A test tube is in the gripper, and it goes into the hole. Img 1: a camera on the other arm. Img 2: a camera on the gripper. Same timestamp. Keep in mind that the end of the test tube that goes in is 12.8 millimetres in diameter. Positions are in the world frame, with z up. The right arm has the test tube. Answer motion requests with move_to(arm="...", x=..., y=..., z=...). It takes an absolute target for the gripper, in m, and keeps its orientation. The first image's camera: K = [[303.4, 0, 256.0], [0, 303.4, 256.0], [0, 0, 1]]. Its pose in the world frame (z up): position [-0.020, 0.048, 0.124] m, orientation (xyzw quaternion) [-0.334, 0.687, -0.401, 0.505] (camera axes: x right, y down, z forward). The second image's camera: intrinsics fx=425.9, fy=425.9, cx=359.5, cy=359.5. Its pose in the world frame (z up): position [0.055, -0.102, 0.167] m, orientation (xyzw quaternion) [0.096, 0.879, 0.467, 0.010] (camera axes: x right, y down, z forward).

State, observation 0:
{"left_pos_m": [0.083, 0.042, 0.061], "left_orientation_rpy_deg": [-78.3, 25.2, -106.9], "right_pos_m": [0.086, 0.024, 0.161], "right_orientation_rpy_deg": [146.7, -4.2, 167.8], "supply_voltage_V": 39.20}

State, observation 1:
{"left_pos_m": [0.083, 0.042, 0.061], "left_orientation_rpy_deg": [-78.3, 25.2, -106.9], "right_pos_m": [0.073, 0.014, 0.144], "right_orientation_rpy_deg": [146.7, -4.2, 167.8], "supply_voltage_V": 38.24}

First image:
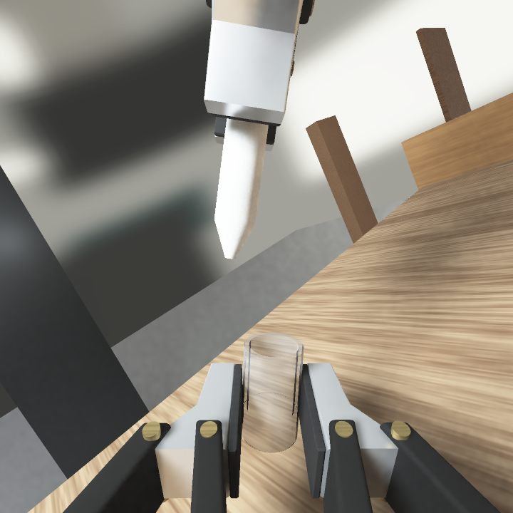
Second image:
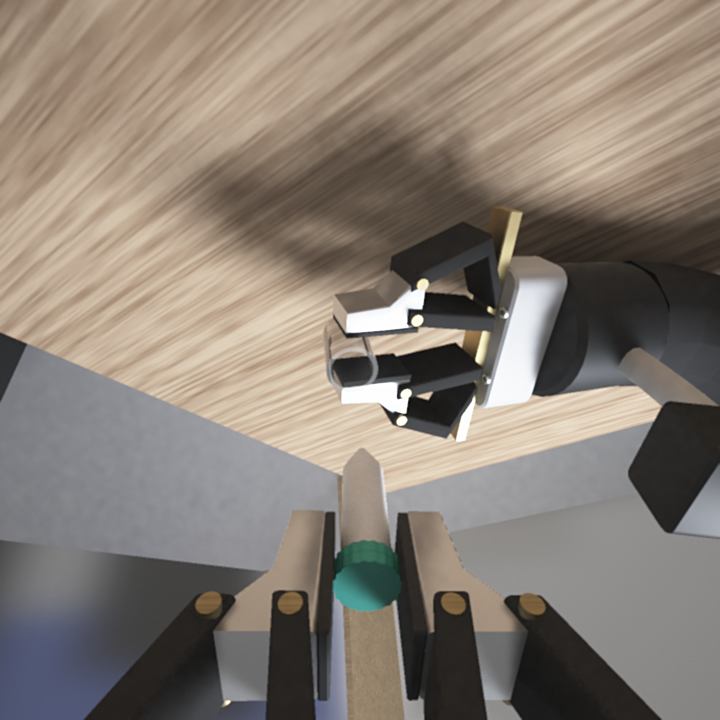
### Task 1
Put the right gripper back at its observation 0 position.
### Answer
move_to(arm="right", x=0.086, y=0.024, z=0.161)
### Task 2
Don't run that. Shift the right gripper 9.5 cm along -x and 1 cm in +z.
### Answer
move_to(arm="right", x=-0.022, y=0.014, z=0.154)
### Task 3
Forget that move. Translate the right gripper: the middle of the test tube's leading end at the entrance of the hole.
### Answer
move_to(arm="right", x=0.074, y=0.014, z=0.111)
